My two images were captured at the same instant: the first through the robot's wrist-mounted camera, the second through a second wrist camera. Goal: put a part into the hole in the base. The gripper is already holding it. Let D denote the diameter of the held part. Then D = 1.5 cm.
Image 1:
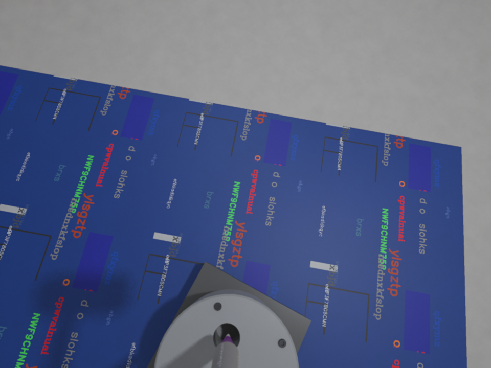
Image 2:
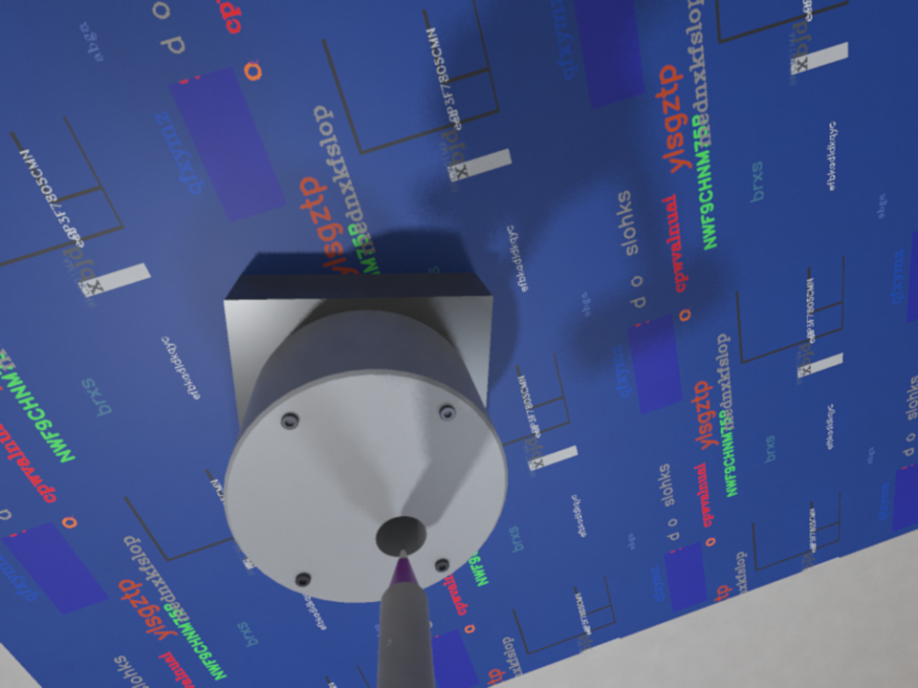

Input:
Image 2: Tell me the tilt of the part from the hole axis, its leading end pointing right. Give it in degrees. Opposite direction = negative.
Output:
3
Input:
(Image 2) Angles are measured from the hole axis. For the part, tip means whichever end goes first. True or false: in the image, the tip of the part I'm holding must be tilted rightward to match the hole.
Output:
False
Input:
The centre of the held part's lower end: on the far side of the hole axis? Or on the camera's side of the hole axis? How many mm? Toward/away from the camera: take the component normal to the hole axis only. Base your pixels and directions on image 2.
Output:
Far side, 2.8 mm
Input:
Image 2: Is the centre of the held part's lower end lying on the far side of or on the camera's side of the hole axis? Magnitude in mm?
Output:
Far side, 2.8 mm
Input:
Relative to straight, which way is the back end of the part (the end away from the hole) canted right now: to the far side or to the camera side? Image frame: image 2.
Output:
Camera side
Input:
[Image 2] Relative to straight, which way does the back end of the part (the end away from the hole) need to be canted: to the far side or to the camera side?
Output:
Far side
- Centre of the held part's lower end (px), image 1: (228, 335)
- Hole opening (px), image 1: (226, 337)
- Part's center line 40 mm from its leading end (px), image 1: (225, 364)
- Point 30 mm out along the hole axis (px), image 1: (225, 348)
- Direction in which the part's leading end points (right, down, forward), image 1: [-0.02, 0.09, 1.00]
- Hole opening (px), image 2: (401, 536)
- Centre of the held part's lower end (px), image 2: (403, 551)
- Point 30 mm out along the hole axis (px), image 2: (409, 600)
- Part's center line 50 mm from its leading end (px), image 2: (405, 652)
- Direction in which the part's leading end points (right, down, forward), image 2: [-0.11, -0.21, 0.97]
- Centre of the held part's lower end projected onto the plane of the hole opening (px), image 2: (402, 542)
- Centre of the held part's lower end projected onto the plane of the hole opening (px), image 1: (228, 333)
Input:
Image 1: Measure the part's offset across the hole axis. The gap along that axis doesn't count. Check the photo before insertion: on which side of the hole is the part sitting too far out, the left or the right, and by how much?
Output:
The right, 1.1 mm
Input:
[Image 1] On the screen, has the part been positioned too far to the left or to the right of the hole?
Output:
It has been positioned too far to the right.
